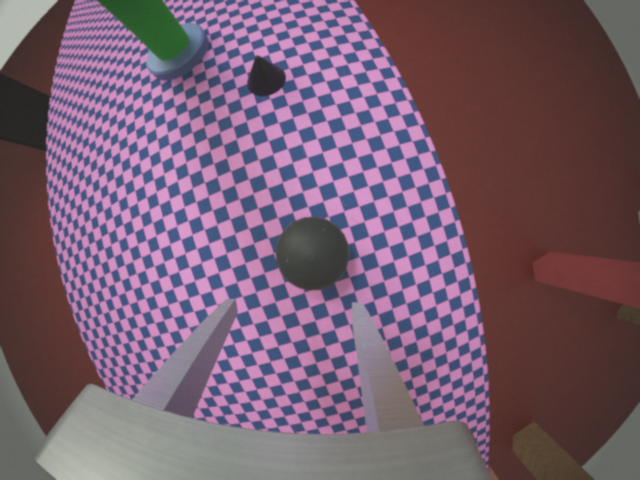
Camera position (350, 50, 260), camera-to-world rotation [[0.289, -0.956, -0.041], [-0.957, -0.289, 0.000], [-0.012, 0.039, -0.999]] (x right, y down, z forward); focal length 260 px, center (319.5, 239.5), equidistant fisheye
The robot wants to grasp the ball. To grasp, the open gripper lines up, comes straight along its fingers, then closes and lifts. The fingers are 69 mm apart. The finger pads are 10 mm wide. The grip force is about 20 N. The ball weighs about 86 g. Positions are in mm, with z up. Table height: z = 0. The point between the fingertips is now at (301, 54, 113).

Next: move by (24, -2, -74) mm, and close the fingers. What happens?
It's held firmly, and lifts cleanly.
